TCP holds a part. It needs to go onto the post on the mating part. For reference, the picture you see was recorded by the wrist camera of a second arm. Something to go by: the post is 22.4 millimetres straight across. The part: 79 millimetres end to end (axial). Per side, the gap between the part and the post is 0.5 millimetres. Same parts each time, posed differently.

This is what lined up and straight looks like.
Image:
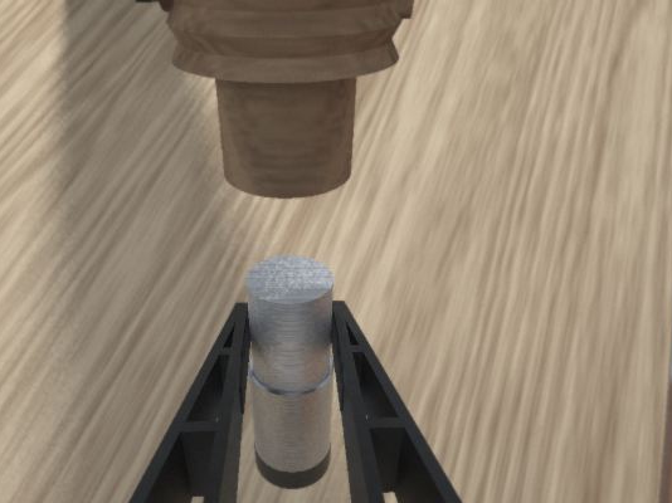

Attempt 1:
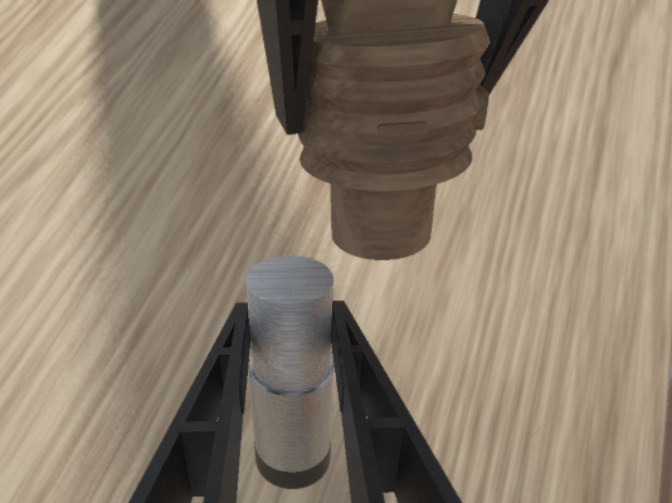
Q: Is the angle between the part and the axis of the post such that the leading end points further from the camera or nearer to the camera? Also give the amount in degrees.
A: further, 1°
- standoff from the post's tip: 1 mm

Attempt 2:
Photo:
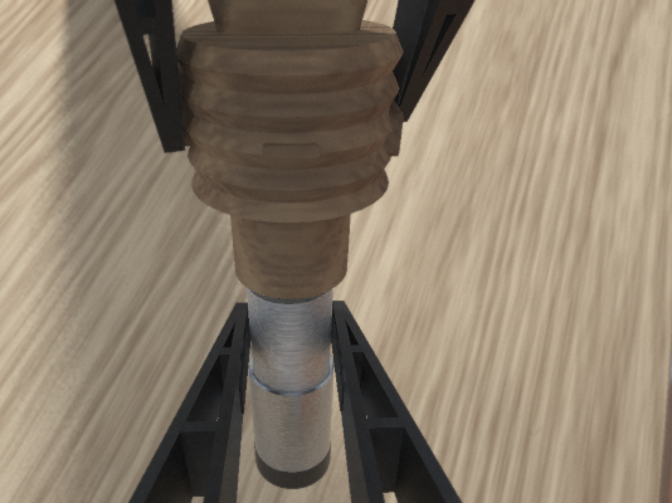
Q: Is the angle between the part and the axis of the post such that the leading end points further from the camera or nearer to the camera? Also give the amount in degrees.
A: 0°
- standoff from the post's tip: 3 mm
